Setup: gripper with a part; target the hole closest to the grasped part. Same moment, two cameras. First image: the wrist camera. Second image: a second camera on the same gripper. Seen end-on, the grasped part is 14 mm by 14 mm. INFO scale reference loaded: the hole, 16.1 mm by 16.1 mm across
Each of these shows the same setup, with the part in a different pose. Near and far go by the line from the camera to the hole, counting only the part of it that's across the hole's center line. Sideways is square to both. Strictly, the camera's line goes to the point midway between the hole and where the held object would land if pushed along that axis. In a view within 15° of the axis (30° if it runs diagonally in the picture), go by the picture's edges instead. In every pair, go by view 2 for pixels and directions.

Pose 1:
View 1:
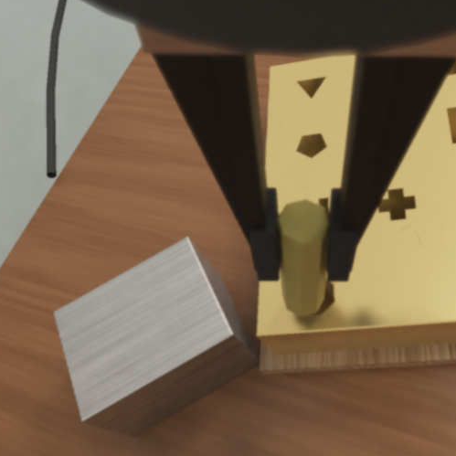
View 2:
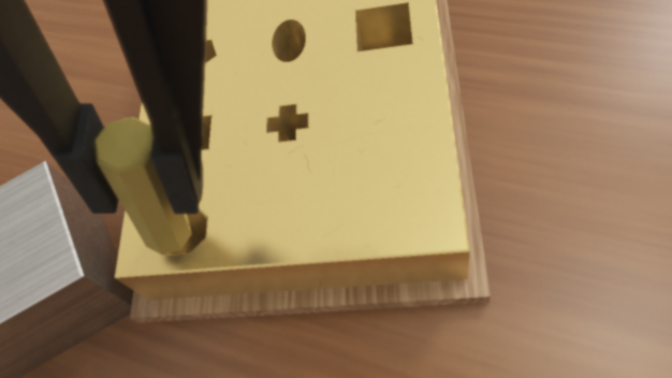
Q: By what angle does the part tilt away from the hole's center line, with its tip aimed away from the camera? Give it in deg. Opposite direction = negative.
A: 9

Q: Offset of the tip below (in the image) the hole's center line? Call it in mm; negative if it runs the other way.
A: 3.8

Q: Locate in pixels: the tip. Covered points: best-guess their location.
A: (167, 232)

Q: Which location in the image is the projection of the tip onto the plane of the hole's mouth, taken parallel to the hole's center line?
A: (174, 239)

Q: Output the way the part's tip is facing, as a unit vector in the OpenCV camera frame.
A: [-0.01, 0.47, 0.88]

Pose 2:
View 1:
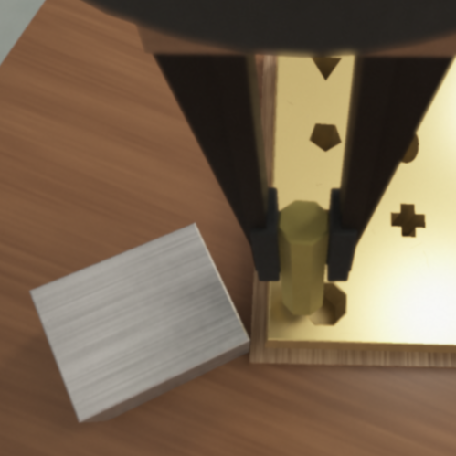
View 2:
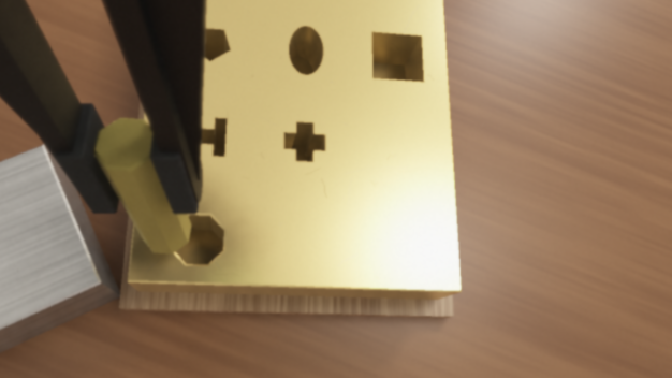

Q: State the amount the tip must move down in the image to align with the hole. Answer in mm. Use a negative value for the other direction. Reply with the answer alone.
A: 0.1

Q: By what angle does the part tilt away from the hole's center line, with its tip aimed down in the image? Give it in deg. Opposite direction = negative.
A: 11

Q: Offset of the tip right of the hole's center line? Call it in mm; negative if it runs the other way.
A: -9.0

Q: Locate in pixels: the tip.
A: (167, 232)

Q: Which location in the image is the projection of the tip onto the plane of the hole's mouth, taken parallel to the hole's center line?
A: (169, 238)

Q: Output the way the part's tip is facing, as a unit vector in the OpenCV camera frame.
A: [-0.01, 0.47, 0.88]
